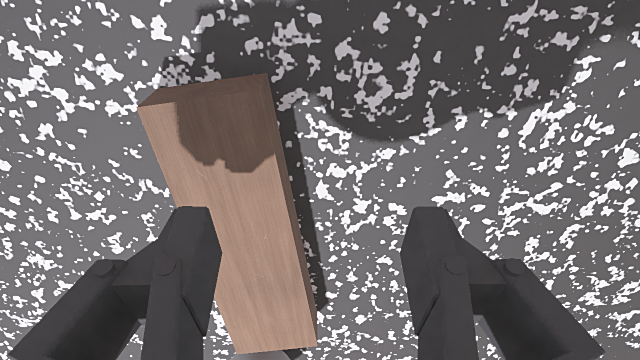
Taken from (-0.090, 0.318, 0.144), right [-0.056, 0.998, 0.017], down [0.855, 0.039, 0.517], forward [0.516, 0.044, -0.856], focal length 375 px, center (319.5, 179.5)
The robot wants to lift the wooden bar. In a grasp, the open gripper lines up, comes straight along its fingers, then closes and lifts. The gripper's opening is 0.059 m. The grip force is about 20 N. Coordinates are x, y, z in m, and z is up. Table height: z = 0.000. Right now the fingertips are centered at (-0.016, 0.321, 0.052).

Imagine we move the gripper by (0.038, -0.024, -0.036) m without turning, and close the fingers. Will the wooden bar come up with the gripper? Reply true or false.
true

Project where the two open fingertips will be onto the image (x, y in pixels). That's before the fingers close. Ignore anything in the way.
(185, 246) and (319, 245)

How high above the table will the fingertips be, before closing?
0.016 m

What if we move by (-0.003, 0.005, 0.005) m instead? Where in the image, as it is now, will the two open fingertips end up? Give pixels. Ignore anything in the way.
(230, 235) and (428, 235)

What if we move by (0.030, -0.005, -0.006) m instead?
(212, 283) and (373, 283)

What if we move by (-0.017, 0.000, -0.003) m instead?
(213, 177) and (413, 177)

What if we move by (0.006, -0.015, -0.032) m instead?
(196, 190) and (347, 190)

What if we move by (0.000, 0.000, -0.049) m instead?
(241, 157) and (381, 158)

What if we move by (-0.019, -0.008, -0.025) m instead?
(203, 139) and (376, 140)

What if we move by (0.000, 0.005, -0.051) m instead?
(254, 155) and (391, 156)
